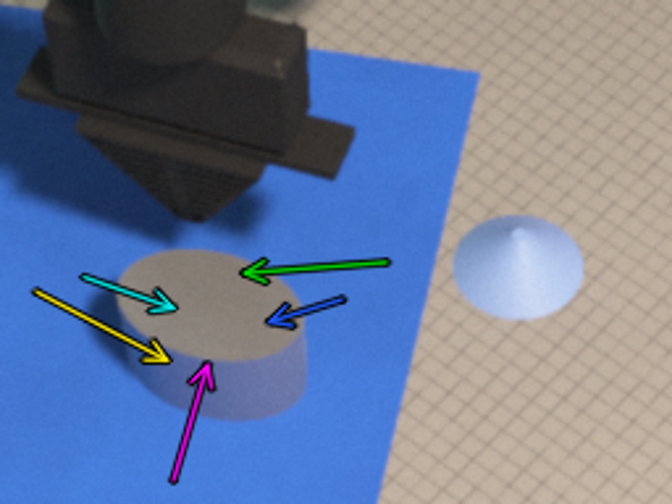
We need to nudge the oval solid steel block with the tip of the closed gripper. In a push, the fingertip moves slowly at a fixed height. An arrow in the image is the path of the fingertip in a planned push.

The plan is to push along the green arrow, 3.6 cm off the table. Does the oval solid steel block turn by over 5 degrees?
Yes
